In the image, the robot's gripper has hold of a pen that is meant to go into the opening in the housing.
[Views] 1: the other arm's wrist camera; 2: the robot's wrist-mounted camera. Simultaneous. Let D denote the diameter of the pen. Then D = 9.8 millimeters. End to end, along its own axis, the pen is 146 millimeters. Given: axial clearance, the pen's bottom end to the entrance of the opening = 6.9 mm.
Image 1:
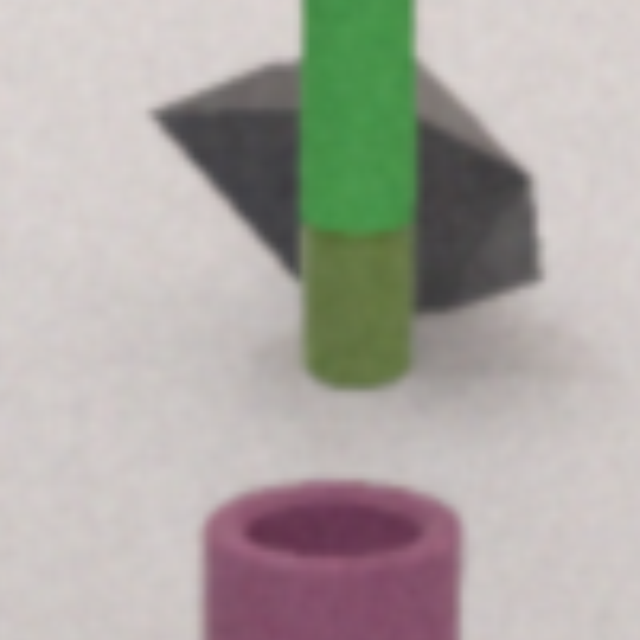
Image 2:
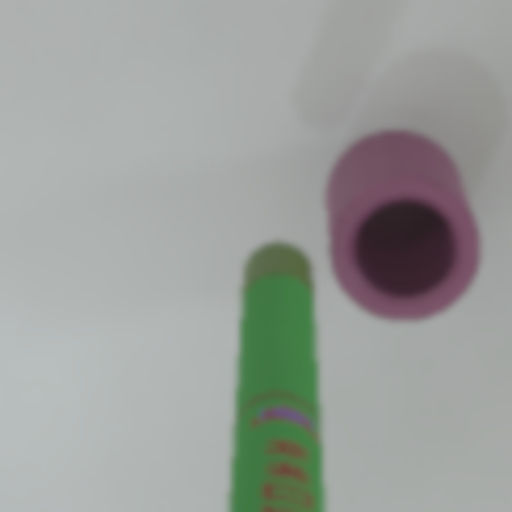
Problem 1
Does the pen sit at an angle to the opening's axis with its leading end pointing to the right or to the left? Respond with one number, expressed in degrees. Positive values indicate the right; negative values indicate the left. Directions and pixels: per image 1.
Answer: 0
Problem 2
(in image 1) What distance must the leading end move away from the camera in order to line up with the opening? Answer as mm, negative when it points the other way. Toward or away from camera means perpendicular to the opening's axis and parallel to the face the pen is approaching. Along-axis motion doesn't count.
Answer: -18.2
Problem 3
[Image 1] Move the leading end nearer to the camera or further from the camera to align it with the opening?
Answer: nearer
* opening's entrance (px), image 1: (333, 521)
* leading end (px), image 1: (357, 377)
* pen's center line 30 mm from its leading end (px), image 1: (358, 45)
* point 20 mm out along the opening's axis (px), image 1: (333, 290)
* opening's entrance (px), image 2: (405, 251)
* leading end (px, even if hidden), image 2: (278, 273)
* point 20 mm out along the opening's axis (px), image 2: (415, 299)
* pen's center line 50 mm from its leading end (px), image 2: (277, 416)
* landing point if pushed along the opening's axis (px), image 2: (278, 257)
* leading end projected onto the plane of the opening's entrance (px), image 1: (357, 451)
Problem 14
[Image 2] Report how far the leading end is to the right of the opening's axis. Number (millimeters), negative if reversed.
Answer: -18.3
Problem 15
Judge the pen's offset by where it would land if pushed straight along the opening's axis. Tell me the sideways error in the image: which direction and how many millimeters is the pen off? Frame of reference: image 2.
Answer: Left, 18.3 mm
